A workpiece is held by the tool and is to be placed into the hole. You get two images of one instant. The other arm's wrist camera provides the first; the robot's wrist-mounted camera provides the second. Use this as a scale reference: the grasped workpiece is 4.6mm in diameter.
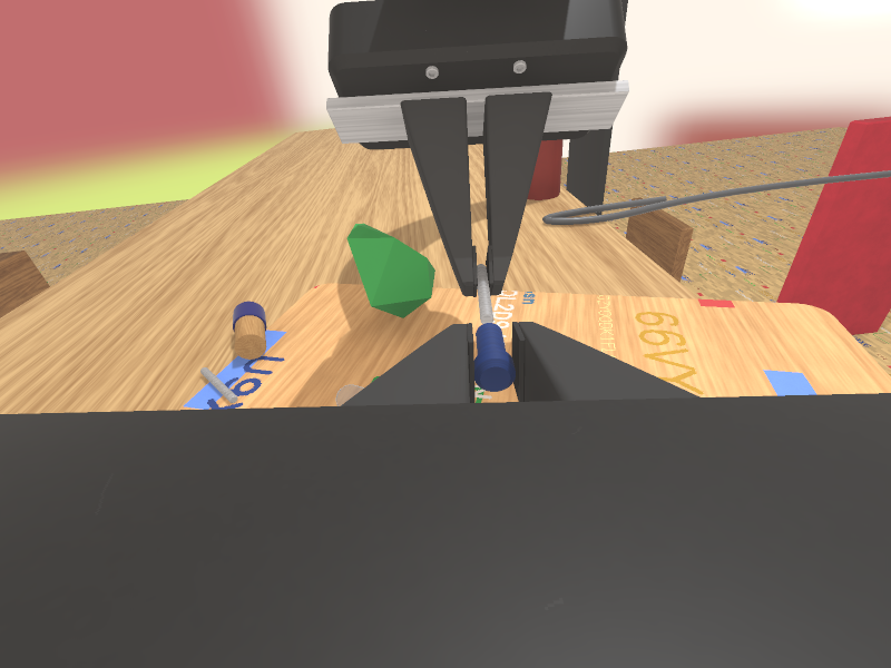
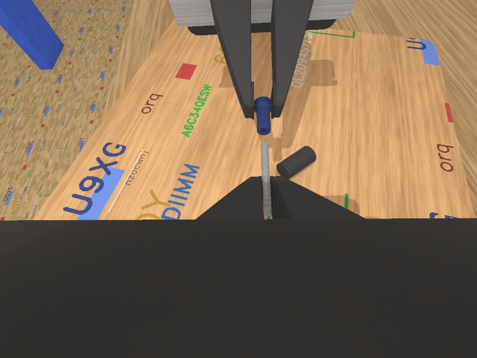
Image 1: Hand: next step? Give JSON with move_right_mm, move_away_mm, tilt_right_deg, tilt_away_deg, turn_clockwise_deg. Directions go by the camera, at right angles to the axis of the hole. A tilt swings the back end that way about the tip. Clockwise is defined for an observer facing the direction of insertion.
{"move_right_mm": 0.0, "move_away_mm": 0.0, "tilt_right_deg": -1, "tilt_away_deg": 1, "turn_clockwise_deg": 0}

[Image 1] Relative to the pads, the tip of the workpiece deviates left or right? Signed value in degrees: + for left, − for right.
0
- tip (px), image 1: (487, 320)
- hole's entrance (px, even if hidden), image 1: (488, 333)
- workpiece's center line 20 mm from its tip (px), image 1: (483, 293)
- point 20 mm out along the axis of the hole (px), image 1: (484, 305)
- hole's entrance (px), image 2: (263, 131)
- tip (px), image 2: (264, 143)
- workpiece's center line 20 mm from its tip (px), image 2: (265, 173)
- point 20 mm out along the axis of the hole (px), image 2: (265, 160)
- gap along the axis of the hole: 8.7 mm
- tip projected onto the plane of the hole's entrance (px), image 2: (263, 131)
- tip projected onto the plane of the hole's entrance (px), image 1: (489, 333)
